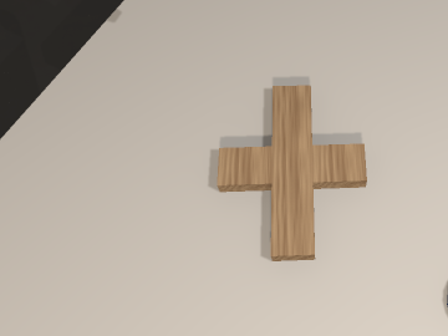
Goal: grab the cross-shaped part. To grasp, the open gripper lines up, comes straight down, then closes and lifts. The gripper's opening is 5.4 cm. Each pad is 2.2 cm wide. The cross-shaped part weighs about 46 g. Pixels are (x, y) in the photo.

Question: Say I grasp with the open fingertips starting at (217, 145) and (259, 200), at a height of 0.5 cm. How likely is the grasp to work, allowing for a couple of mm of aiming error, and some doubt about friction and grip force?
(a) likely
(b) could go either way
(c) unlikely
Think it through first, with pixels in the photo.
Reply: Way in: a finger hits the cross-shaped part at (271, 190).
Answer: c
